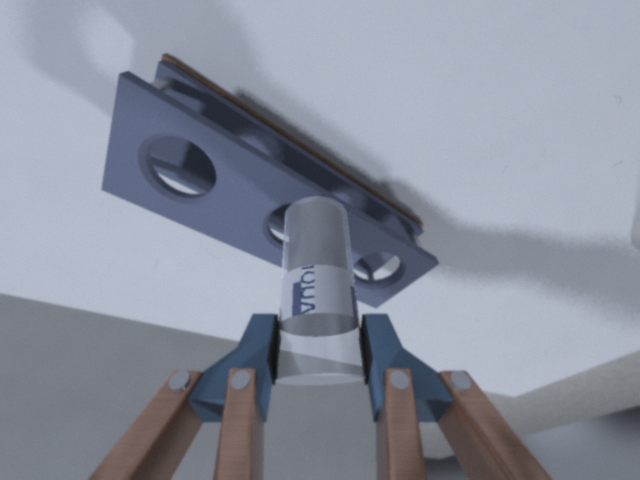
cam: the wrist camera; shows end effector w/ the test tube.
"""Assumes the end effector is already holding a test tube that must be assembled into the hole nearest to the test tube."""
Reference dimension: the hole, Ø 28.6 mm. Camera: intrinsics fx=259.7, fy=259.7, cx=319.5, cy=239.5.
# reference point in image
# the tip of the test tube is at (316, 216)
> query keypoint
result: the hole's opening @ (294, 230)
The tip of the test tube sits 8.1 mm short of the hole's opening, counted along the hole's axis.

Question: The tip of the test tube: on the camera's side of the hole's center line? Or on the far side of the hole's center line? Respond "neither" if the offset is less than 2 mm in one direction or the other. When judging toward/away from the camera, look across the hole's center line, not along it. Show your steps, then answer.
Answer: Tip at (316, 216), hole at (294, 230)
Gap along the axis ≈ 8.1 mm
Pushed straight in, it lands at (316, 205)
Its miss has a component of 25.4 px towards the camera
Scale that way ≈ 1.66 px/mm
Offset = 25.4 / 1.66 = 15.3 mm
Answer: camera's side
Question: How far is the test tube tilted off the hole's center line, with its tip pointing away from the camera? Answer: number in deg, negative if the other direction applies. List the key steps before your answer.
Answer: If it were straight, the test tube would be seen about 36° from end-on
It's seen about 50° from end-on
Its back end leans 50 - 36 = 14° away from the camera, so its tip points towards the camera
Answer: -14
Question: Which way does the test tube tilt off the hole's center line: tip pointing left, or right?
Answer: left
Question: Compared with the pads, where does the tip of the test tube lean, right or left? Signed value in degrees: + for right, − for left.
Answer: -2
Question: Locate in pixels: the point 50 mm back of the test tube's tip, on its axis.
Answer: (319, 330)
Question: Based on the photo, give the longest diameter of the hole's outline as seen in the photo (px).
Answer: 57 px
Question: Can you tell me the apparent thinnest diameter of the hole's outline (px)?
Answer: 44 px
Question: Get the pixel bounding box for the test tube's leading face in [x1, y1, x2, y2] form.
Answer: [288, 196, 343, 232]
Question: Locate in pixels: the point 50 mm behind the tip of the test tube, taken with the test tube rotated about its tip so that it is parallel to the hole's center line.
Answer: (315, 313)
